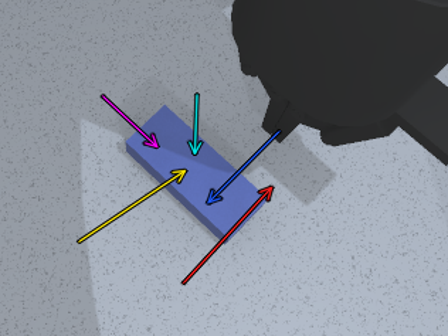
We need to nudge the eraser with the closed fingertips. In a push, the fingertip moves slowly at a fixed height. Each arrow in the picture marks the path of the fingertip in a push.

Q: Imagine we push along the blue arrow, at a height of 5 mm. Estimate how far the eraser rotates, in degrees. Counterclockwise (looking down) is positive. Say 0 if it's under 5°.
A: -33
